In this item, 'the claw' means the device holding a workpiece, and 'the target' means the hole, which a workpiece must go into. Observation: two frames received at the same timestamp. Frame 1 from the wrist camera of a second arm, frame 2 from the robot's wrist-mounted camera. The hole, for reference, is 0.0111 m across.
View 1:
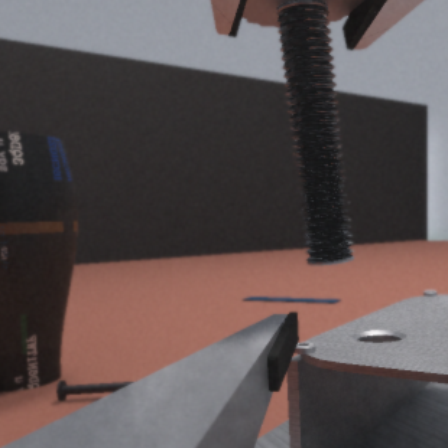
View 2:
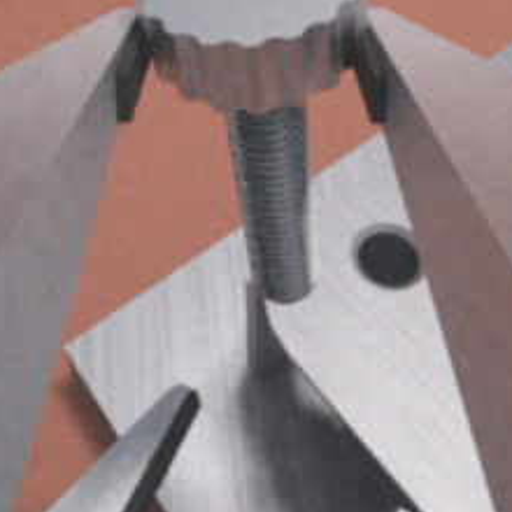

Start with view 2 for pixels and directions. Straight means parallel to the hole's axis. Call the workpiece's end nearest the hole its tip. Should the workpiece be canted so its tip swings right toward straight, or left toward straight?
Left

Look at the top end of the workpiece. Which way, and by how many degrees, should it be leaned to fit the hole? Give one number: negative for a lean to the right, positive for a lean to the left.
-5.0°

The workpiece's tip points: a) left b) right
b

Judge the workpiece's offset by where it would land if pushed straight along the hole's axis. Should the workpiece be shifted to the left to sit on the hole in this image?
No

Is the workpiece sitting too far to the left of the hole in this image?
Yes

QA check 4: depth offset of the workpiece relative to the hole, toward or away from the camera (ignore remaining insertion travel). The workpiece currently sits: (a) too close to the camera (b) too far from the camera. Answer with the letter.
a

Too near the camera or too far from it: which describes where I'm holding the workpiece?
Too near the camera.

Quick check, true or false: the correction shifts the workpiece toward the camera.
False
